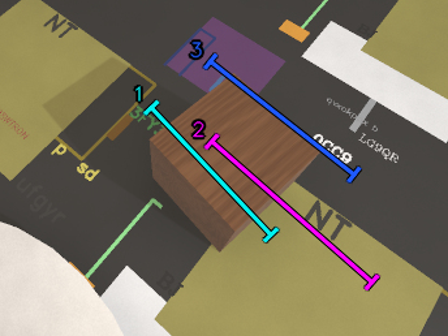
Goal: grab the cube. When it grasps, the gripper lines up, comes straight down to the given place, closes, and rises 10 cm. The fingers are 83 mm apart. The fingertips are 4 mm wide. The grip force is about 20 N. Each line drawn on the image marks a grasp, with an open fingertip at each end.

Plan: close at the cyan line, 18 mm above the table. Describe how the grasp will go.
It's held firmly, and lifts cleanly.
